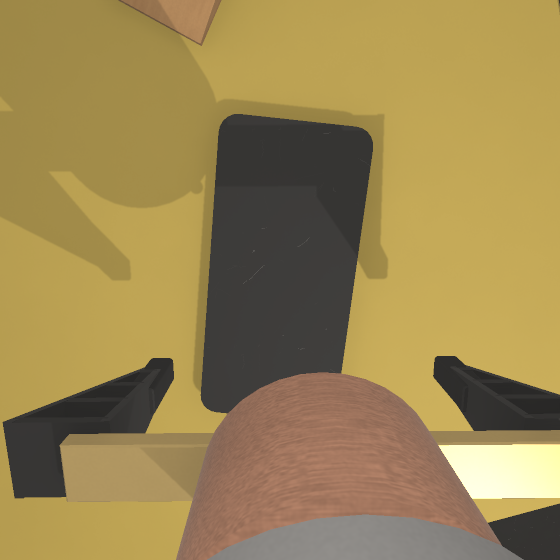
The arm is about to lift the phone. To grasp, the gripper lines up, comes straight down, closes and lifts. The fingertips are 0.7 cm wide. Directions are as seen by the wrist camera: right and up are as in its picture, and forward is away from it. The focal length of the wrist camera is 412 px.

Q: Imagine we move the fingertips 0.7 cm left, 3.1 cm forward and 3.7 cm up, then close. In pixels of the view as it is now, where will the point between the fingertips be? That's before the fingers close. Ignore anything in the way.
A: (286, 278)

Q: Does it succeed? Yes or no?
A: Yes
